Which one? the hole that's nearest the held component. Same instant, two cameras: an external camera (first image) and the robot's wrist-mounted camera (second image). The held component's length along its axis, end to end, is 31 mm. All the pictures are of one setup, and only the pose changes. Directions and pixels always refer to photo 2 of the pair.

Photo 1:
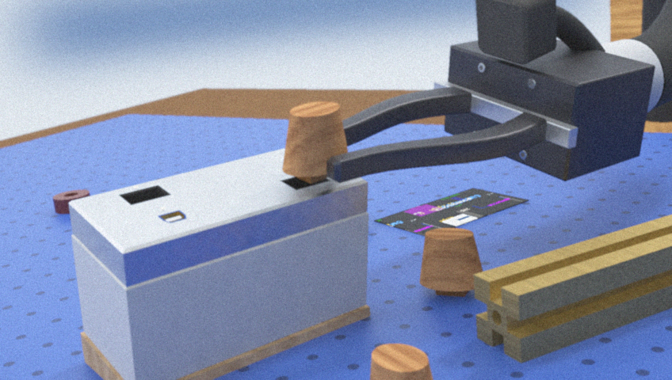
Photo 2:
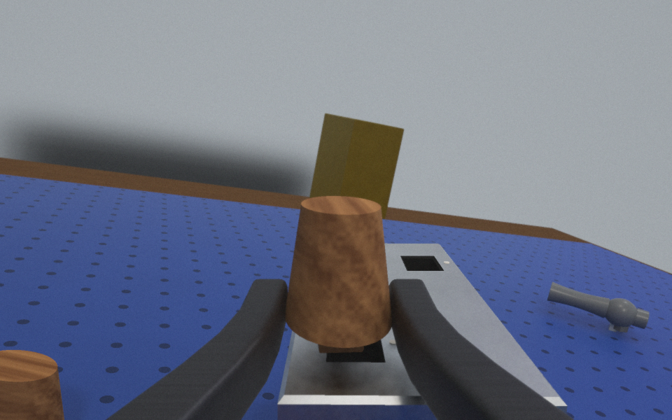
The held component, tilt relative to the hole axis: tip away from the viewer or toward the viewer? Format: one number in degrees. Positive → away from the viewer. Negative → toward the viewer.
-0.8
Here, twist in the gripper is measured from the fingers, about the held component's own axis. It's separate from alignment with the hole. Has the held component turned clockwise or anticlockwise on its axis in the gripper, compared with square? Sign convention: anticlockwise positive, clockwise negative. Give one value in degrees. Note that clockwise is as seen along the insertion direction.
6.7
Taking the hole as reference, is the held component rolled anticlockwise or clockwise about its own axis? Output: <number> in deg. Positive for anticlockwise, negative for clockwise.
6.7
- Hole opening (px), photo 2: (354, 343)
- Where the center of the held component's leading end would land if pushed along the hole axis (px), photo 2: (337, 349)
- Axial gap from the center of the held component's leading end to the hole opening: 3 mm

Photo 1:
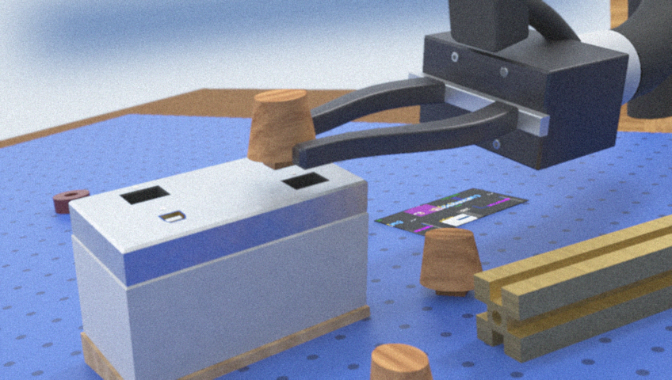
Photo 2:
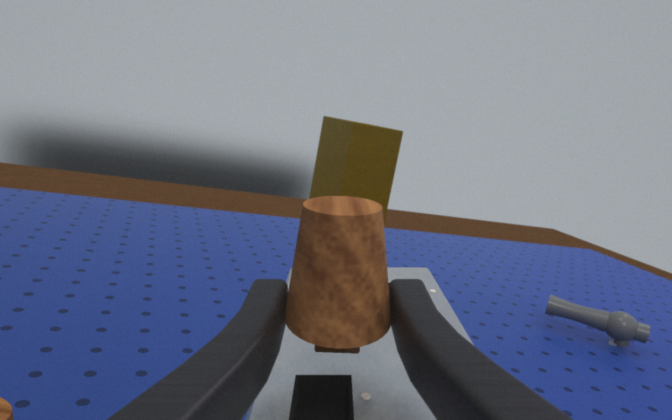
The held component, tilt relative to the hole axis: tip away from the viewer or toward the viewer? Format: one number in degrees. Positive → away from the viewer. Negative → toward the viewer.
0.0
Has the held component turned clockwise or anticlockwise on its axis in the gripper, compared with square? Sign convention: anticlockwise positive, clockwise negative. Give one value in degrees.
0.0
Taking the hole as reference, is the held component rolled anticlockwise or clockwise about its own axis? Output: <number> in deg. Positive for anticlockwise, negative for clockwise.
0.0
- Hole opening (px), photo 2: (322, 397)
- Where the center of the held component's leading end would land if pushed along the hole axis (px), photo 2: (336, 374)
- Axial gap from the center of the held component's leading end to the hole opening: 9 mm

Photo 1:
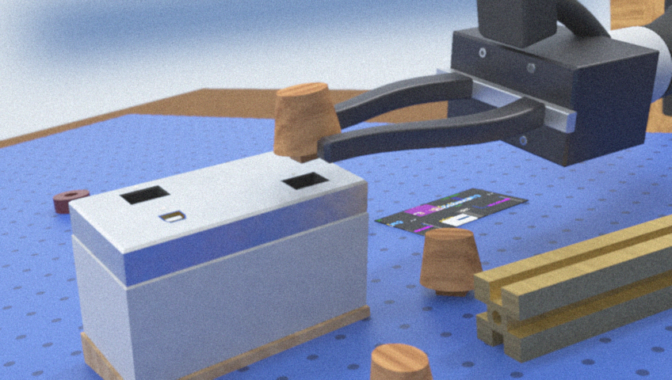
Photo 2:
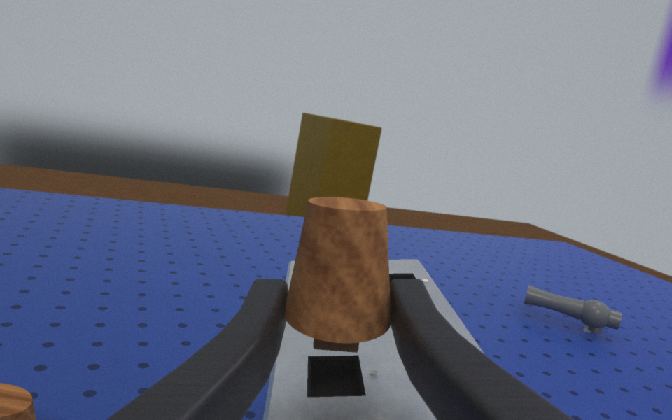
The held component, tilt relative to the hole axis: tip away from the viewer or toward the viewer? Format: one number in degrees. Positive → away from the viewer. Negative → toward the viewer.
-4.1
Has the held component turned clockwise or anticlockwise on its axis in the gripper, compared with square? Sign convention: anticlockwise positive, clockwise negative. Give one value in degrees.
0.2
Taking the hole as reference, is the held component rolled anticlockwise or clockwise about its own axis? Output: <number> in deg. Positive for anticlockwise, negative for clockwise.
-2.5
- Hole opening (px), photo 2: (334, 374)
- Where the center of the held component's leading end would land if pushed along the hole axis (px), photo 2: (335, 380)
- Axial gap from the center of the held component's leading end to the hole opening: 11 mm

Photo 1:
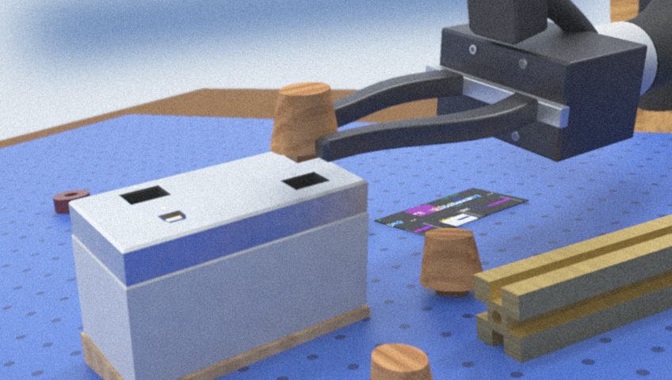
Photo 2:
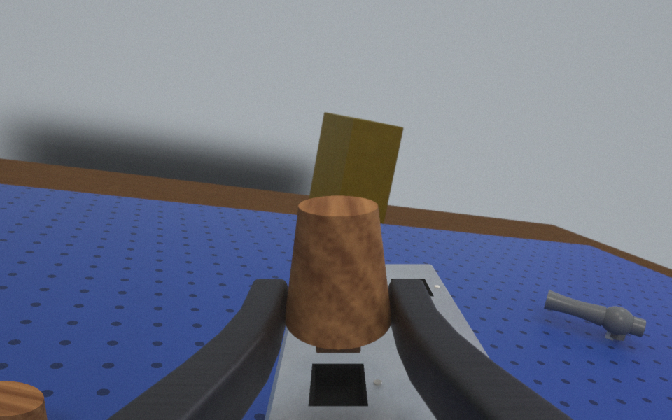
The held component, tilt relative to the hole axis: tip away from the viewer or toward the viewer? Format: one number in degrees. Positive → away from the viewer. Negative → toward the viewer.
0.0
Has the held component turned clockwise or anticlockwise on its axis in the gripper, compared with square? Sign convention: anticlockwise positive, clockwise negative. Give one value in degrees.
0.0
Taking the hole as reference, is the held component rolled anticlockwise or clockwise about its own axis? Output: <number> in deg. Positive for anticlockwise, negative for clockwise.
0.0
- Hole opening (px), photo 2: (338, 383)
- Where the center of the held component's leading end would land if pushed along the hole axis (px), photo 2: (338, 383)
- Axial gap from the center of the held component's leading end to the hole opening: 11 mm

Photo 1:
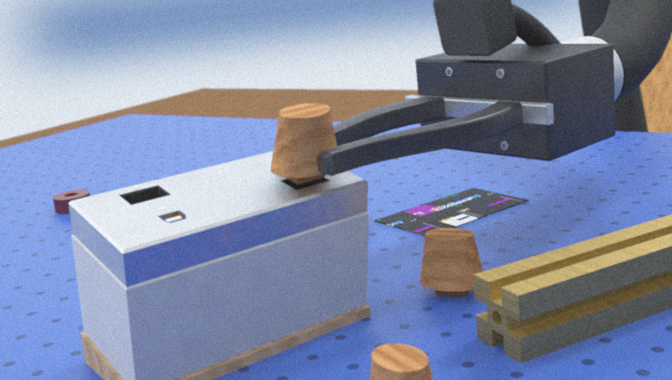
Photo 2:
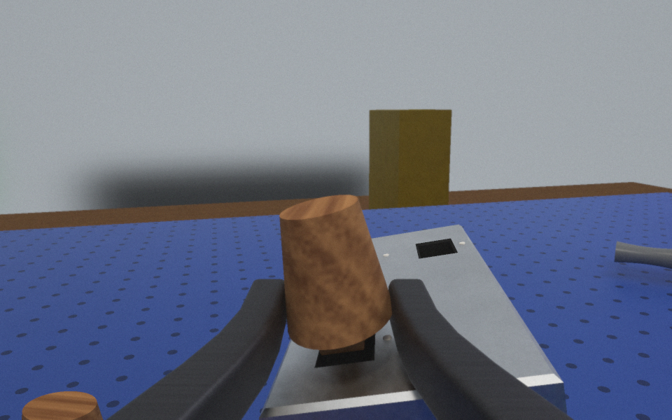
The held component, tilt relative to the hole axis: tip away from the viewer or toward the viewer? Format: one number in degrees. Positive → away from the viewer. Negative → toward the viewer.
-0.1
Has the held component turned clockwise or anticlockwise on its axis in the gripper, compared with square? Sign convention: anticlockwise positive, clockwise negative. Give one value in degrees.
-5.5
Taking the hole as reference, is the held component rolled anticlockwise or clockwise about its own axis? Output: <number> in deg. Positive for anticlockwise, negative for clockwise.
0.0
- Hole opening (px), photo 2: (347, 343)
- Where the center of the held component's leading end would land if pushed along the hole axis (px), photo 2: (346, 343)
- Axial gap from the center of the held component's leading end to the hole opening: 2 mm

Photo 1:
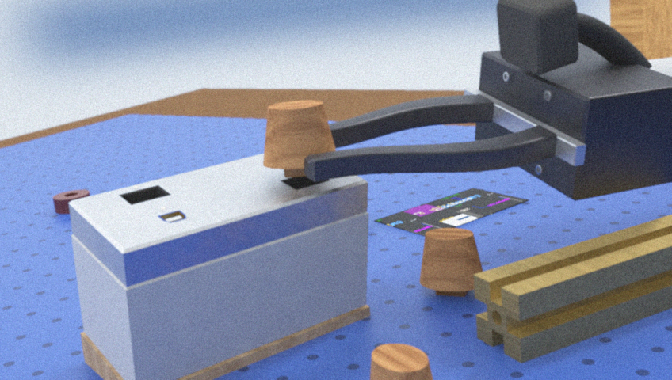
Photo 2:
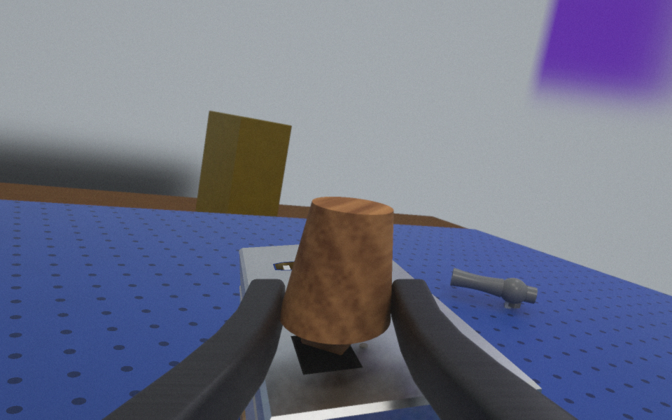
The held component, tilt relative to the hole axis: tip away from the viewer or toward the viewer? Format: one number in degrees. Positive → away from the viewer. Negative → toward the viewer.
-1.8
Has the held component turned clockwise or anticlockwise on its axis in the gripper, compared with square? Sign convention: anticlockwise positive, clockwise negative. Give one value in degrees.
-20.3
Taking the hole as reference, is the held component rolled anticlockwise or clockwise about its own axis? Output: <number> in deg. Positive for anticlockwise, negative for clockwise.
-33.5
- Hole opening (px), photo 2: (324, 350)
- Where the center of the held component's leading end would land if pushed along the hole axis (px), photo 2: (333, 348)
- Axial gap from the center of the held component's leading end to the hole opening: 3 mm
